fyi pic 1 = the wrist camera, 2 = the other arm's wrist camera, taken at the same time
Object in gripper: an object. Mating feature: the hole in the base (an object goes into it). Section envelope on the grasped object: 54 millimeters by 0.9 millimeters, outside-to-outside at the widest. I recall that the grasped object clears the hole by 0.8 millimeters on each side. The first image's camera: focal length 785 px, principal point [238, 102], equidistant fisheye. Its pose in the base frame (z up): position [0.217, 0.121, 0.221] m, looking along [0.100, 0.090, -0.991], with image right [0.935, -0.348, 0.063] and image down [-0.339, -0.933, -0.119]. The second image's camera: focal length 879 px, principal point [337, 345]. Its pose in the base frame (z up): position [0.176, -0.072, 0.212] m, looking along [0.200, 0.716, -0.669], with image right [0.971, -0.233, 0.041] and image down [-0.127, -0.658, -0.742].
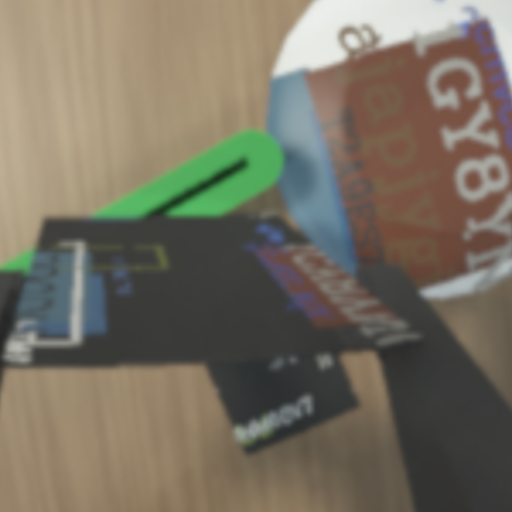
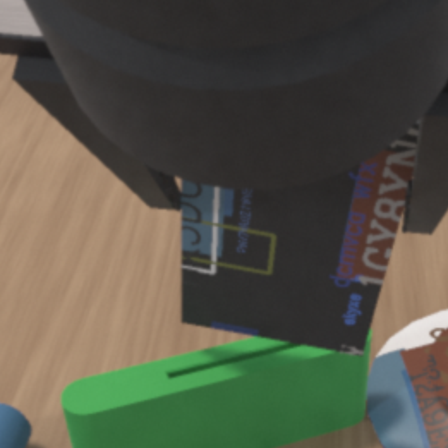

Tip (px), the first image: [161, 217]
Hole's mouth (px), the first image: [146, 219]
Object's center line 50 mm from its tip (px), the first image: [187, 279]
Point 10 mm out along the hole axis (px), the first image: [143, 220]
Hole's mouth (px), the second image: [259, 352]
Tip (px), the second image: [272, 338]
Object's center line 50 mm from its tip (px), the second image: [288, 219]
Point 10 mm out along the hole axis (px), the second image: [259, 326]
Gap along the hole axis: 0.53 cm
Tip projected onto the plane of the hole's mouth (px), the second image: [272, 352]
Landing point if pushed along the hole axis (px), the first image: [162, 216]
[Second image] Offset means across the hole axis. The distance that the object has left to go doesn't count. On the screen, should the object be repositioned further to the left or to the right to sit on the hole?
It should be repositioned further to the left.
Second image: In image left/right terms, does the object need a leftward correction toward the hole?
Yes
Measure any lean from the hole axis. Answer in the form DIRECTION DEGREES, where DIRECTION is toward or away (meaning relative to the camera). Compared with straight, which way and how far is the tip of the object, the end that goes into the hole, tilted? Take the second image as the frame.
away 11.7
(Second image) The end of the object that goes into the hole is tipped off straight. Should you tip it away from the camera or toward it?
toward
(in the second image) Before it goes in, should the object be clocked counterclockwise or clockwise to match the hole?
counterclockwise
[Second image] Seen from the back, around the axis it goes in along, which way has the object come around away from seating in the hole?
Clockwise
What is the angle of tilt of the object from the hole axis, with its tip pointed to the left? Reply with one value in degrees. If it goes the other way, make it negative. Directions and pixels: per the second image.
4.9
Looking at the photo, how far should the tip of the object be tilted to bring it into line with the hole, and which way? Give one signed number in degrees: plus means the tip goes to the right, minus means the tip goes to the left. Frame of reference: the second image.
4.9°
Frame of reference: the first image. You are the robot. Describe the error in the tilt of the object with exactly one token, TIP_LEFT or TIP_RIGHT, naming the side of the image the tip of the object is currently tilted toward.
TIP_LEFT
